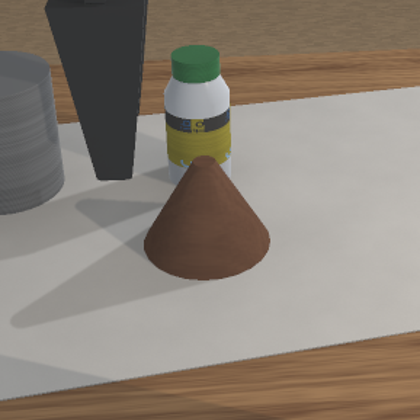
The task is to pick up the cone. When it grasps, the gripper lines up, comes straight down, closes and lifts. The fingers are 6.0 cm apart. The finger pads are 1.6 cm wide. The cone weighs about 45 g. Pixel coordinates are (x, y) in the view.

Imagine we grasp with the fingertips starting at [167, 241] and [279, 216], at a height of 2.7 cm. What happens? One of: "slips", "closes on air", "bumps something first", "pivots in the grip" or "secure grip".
closes on air
